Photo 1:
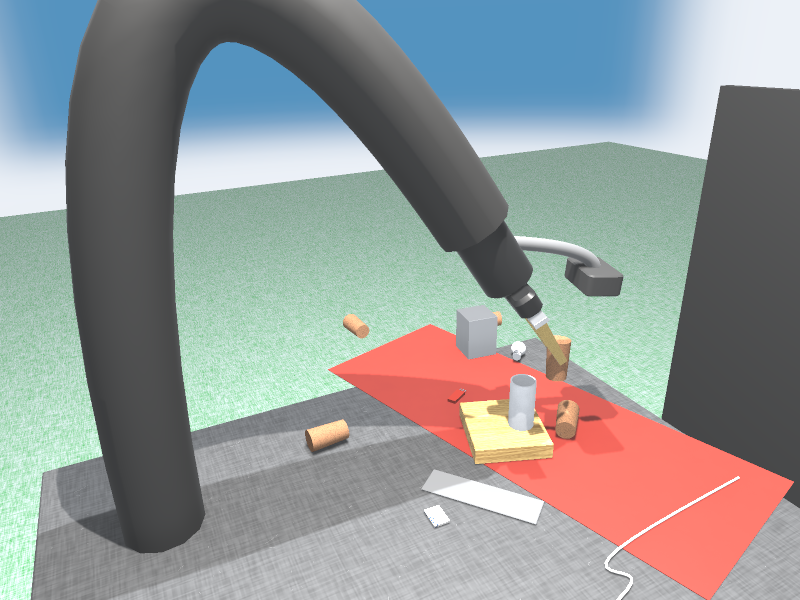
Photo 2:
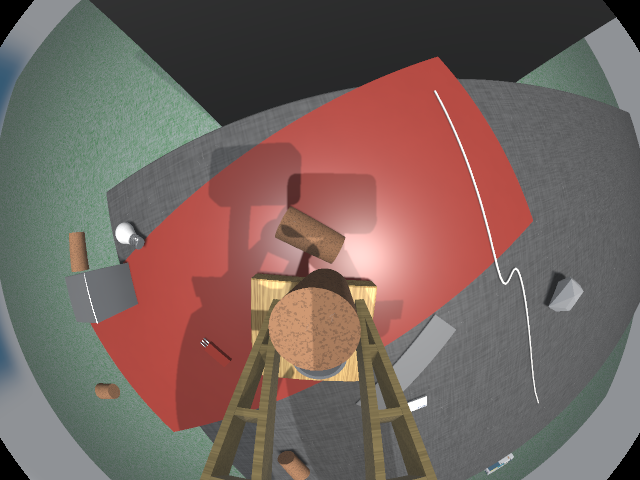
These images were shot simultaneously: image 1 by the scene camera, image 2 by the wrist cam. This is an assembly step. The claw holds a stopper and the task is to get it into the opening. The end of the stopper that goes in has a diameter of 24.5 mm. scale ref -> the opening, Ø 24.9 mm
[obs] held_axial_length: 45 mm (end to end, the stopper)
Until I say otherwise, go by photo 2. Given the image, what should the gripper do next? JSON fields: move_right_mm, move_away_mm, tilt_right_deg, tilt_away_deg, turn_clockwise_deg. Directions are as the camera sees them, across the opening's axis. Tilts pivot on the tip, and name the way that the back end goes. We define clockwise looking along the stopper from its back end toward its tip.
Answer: {"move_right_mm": -3.8, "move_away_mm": 37.0, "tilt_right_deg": 5, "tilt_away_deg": 2, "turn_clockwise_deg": 0}
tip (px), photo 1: (555, 377)
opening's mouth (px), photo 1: (523, 380)
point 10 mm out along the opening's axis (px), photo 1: (523, 372)
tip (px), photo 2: (324, 292)
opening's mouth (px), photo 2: (319, 358)
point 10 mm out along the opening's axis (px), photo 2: (319, 369)
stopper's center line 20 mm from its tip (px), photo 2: (321, 305)
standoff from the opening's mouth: 1.3 mm
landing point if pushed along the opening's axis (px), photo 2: (324, 291)
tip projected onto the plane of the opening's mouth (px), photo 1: (555, 378)
